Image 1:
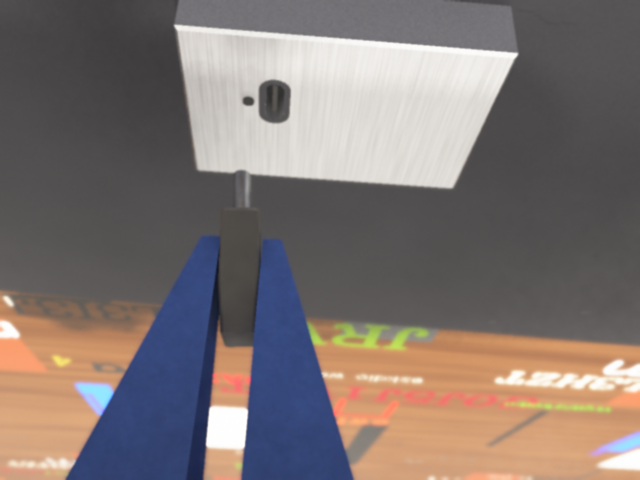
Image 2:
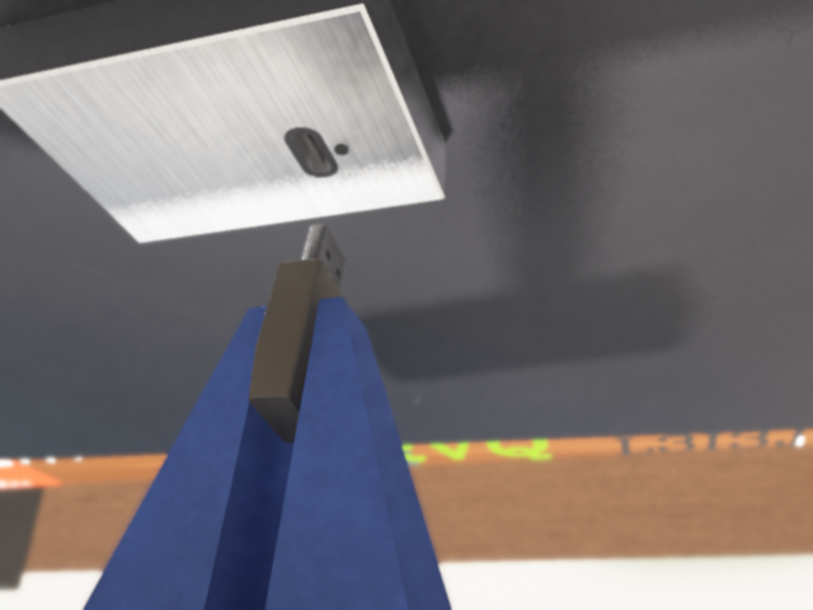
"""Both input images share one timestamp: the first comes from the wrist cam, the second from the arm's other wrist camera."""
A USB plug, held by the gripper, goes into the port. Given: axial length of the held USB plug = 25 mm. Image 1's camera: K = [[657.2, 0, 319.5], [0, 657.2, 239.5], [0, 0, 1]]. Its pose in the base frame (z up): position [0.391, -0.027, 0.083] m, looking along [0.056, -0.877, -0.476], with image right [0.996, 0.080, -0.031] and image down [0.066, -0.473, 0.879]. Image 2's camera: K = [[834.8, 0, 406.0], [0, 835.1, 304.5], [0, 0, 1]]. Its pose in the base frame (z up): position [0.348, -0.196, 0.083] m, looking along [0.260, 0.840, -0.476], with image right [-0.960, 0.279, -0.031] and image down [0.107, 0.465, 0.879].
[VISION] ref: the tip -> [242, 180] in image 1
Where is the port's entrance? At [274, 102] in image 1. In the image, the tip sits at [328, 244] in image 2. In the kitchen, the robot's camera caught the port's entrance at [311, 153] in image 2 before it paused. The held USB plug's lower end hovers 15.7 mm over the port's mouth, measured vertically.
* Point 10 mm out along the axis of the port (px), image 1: [270, 151]
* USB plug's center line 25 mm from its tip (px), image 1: [239, 338]
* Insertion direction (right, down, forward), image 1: [0.03, -0.88, 0.48]
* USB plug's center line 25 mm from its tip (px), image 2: [286, 420]
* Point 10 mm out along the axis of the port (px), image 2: [305, 213]
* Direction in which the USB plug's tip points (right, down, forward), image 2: [0.13, -0.81, 0.57]
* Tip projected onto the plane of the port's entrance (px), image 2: [337, 146]
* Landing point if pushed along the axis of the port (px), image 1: [250, 102]

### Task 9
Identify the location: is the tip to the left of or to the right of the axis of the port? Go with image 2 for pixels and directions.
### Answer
Right

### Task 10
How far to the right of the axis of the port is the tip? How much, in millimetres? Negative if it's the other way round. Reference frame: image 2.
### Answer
+3.4

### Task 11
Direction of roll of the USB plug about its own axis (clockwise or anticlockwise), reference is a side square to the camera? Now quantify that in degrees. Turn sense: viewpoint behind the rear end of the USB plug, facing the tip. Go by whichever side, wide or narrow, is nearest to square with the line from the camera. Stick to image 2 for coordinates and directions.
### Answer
Anticlockwise, 29°

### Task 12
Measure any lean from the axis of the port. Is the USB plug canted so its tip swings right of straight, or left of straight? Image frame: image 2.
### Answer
Right

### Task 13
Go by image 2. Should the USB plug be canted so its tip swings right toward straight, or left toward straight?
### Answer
Left

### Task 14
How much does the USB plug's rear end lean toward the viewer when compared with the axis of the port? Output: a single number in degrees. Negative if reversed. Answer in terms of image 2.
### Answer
+6

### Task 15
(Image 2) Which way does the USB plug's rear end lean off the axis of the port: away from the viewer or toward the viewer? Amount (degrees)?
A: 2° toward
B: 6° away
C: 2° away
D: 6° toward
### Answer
D

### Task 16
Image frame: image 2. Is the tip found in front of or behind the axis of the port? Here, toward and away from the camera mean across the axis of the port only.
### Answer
In front

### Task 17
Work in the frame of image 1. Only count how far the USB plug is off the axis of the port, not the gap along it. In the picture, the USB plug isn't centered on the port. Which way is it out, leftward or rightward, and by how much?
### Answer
Leftward, 3.9 mm

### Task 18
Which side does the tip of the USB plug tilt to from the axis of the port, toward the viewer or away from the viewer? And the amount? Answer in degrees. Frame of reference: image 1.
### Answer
Toward, 8°

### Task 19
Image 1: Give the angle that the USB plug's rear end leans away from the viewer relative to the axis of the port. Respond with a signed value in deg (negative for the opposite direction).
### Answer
+8
